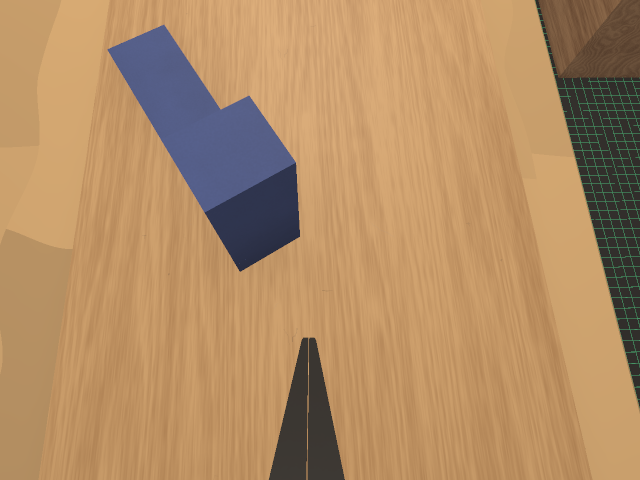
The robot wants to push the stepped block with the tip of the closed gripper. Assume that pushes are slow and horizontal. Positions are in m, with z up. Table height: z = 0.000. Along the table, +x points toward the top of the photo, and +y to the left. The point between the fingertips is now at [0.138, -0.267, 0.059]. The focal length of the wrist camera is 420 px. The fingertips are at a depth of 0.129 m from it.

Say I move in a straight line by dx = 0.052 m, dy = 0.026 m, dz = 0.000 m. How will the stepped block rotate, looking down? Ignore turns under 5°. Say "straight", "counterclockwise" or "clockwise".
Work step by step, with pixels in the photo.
The push goes from [308, 341] to [234, 187].
In the photo, it goes mostly up.
The center of mass is at [219, 163]. Projected to the push's height, it's at [200, 116].
The push's line passes through the center of mass.
Pushing up, through the center of mass, slides it with almost no turn.
Answer: straight

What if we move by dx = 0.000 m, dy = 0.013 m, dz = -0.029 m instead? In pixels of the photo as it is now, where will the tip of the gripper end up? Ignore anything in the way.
[272, 348]

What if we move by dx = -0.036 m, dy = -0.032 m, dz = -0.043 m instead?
[392, 450]

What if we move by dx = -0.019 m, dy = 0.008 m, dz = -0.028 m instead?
[286, 403]

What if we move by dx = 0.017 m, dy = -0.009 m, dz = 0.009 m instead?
[340, 280]

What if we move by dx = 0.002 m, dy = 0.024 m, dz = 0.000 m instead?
[232, 335]

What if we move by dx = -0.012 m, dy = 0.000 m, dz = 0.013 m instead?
[308, 383]

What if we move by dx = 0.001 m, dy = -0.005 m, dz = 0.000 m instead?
[325, 338]
